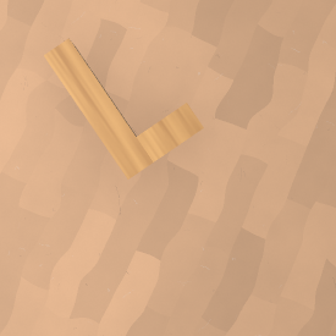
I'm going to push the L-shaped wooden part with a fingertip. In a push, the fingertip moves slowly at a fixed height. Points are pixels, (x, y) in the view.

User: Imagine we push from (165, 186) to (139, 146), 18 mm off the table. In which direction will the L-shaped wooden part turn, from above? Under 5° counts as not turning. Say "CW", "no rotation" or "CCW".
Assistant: no rotation

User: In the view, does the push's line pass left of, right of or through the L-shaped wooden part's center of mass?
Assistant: Through it

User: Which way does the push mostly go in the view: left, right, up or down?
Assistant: up
